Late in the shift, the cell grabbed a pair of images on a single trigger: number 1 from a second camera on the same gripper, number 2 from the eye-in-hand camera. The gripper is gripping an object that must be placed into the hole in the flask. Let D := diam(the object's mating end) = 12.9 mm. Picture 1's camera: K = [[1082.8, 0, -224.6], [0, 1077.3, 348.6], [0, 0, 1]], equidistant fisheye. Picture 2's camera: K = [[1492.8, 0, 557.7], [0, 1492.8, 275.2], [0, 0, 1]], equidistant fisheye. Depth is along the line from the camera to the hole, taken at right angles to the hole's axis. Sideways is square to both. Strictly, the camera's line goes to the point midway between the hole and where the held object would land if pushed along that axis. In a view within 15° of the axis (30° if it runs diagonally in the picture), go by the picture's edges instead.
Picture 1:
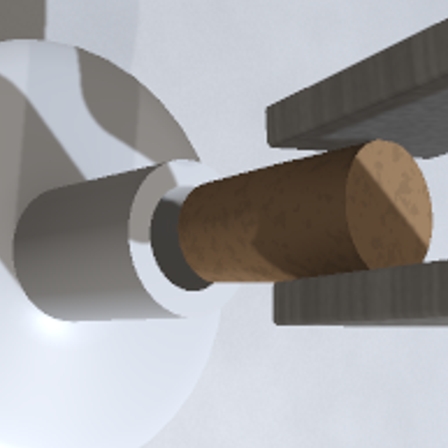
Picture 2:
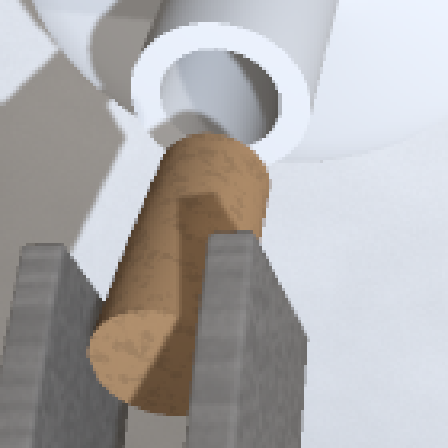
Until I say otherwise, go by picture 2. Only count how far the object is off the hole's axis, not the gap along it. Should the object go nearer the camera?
Yes
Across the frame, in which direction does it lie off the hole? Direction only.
right
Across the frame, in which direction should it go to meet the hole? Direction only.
left
